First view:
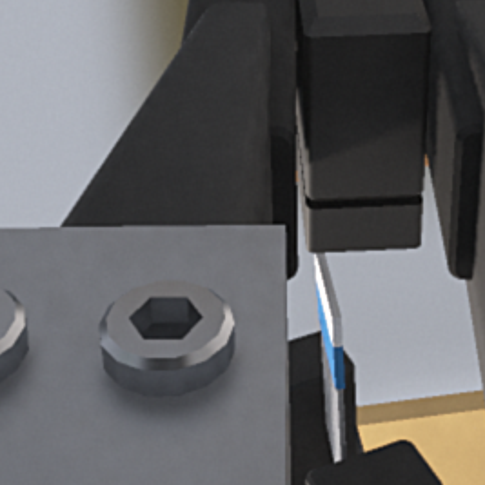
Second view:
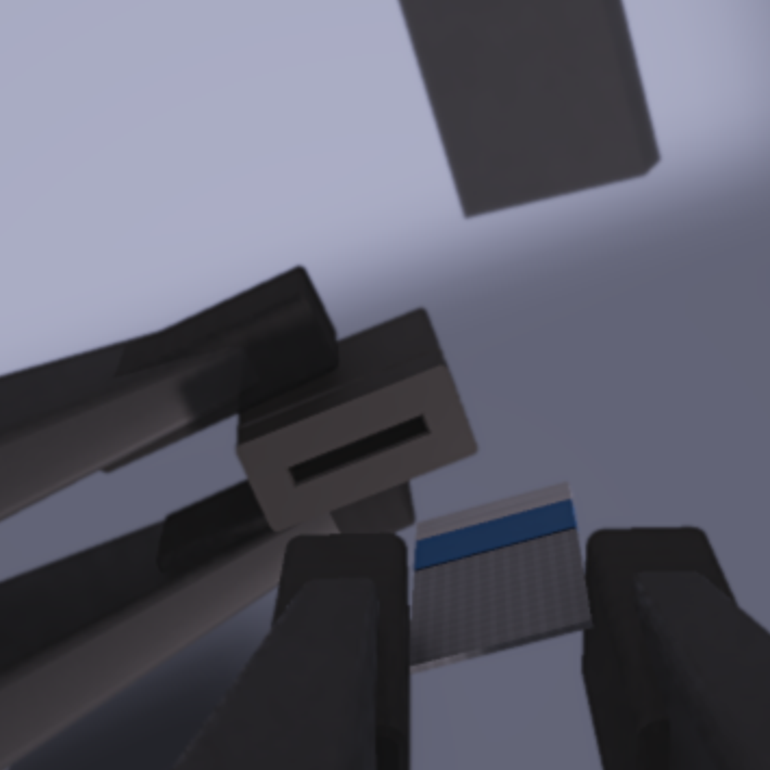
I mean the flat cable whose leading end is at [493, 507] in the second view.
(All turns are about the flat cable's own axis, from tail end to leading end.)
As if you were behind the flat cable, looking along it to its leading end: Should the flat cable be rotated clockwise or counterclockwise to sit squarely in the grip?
Clockwise

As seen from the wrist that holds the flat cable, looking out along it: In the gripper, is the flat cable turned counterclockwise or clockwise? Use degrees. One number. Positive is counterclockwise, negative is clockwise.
16

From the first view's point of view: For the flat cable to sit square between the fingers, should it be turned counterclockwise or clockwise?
Counterclockwise
